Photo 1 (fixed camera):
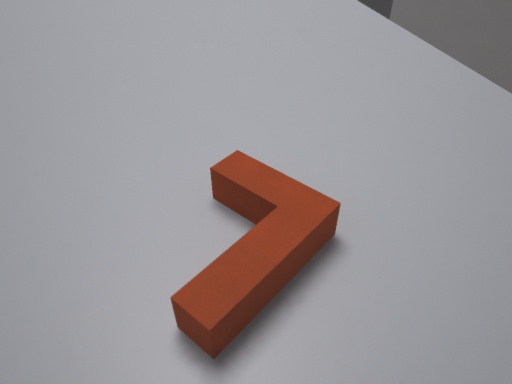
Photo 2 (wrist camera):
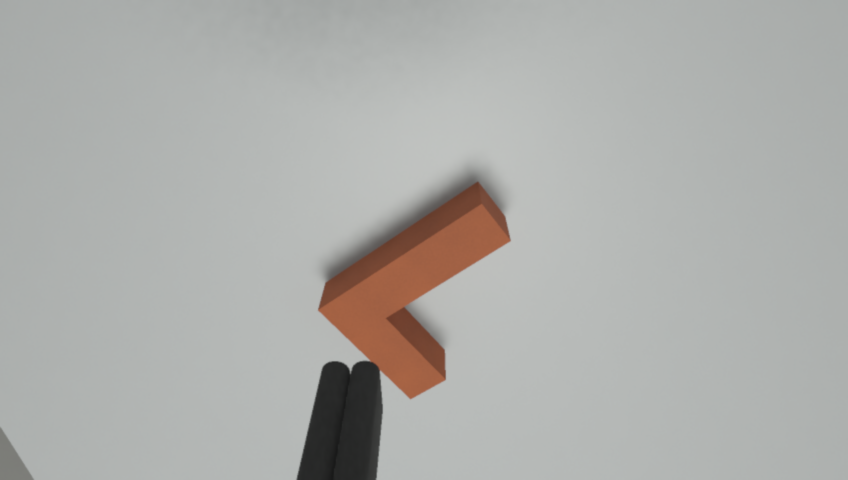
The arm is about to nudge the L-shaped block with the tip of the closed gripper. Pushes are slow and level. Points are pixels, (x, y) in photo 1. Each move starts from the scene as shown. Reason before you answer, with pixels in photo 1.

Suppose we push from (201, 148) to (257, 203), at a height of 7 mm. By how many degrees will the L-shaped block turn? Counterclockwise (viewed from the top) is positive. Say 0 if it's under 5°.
Center of mass: (261, 234)
Looking along the push, its line passes 12 mm left of the center of mass.
Pushing on the left turns it clockwise.
Answer: -12

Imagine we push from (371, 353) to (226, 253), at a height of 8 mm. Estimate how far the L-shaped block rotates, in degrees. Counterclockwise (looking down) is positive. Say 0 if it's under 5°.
Center of mass: (261, 234)
Looking along the push, its line passes 17 mm left of the center of mass.
Pushing on the left turns it clockwise.
Answer: -34
